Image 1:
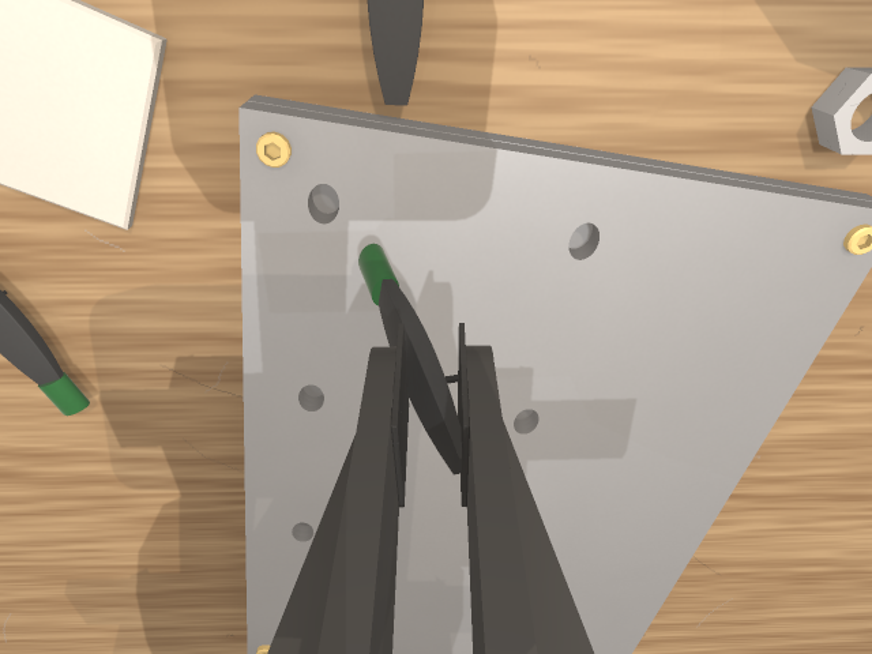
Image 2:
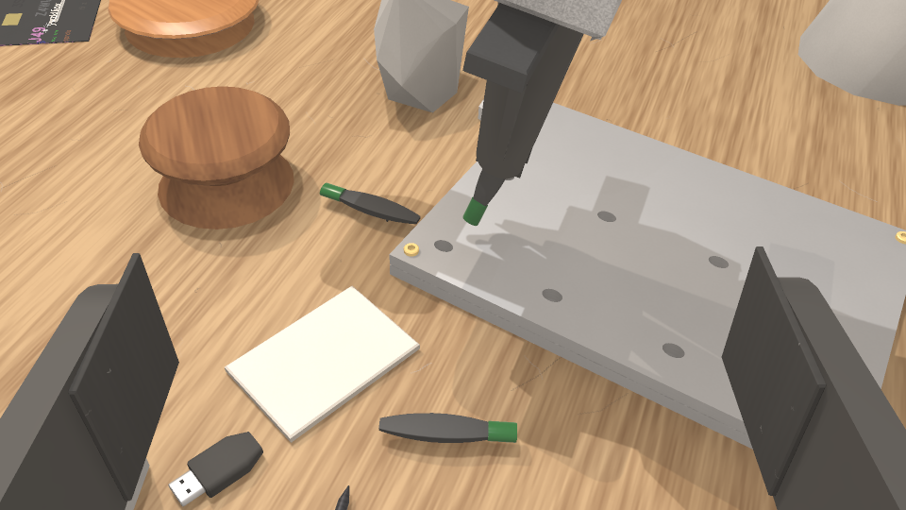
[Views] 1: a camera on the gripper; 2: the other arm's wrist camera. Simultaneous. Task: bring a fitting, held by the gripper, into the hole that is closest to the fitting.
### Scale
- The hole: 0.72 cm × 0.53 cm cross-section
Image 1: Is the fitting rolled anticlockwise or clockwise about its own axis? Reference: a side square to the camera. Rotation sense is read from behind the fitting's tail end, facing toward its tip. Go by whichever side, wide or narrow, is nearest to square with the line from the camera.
Clockwise
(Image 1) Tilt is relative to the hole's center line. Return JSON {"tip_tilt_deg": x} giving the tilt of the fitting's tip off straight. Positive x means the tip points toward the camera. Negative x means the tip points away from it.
{"tip_tilt_deg": 9}
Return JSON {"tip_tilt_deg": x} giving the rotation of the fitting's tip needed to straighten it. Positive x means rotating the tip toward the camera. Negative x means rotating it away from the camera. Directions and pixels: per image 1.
{"tip_tilt_deg": -9}
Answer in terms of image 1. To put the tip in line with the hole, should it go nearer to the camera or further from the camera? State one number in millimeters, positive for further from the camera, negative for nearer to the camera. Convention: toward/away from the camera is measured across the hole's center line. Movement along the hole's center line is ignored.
-3.7
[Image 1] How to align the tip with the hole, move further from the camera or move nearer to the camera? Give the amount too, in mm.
Nearer, 3.7 mm
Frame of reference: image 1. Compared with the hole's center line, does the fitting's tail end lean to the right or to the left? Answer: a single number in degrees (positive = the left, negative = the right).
-22
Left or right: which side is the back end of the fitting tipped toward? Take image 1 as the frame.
Right
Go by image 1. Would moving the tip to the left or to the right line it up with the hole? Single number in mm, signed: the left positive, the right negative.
9.7
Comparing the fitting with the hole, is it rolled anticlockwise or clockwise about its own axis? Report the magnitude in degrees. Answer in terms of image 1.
Anticlockwise, 1 degree
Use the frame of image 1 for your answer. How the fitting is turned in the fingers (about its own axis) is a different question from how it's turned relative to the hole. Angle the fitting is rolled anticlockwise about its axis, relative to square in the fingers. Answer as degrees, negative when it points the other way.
-12
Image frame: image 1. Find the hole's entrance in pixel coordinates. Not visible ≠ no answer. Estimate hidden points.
(323, 204)
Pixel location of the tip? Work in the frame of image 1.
(370, 258)
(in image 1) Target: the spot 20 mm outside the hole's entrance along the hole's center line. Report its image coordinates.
(303, 255)
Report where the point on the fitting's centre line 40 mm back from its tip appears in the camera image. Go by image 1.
(460, 464)
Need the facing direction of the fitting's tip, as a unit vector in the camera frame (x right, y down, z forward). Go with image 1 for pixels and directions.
[-0.34, -0.70, 0.63]
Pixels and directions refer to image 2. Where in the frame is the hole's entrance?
(443, 245)
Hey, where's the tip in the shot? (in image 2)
(470, 221)
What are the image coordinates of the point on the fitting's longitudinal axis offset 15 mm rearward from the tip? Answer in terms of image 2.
(487, 186)
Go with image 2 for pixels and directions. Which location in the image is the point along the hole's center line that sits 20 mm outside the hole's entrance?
(445, 203)
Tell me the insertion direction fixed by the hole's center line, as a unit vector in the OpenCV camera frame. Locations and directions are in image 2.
[-0.04, 0.70, 0.72]
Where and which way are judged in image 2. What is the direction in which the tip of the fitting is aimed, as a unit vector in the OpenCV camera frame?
[-0.39, 0.77, 0.51]
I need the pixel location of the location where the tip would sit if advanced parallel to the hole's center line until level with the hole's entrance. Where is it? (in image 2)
(469, 236)
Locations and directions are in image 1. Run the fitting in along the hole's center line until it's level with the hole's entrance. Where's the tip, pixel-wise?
(373, 239)
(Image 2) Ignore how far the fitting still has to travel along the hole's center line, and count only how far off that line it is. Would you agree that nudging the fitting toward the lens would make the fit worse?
No
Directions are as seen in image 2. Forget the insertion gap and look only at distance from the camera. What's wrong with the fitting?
Too far from the camera.
